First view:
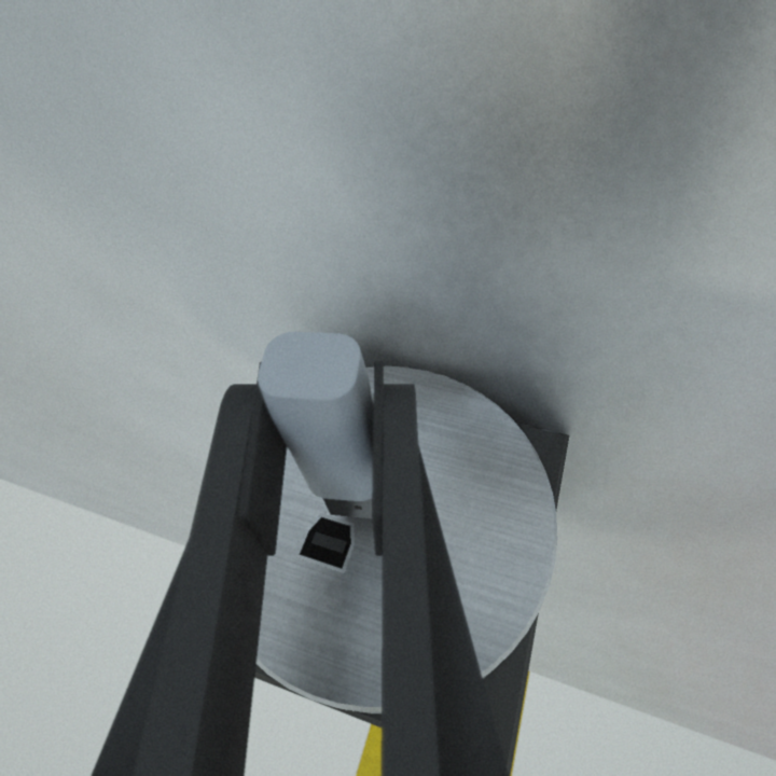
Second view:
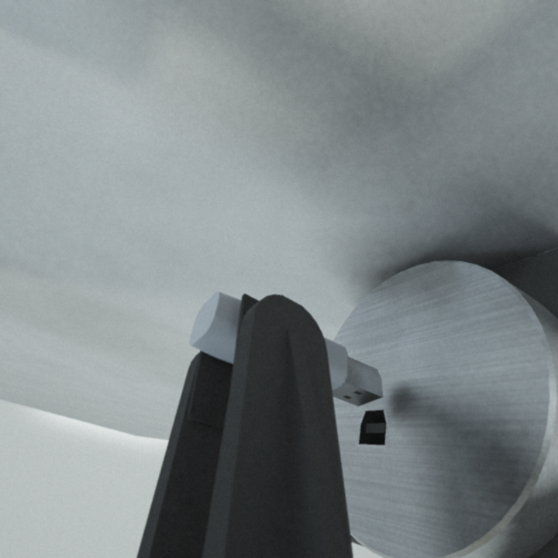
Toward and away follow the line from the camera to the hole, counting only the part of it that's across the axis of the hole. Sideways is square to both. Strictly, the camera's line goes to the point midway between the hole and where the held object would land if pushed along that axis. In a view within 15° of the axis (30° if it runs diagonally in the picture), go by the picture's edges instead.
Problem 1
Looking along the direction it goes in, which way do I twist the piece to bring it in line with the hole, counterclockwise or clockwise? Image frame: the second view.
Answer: Twist it 12° clockwise.

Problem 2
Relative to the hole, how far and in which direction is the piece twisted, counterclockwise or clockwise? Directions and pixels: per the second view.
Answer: It's twisted 12° counterclockwise.

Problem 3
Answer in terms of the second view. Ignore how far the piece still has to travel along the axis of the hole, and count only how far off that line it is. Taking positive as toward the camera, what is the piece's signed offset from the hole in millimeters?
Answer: +1 mm

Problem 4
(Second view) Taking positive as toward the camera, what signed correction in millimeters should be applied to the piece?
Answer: -1 mm

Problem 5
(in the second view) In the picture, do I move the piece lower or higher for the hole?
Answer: Move it lower in the picture.
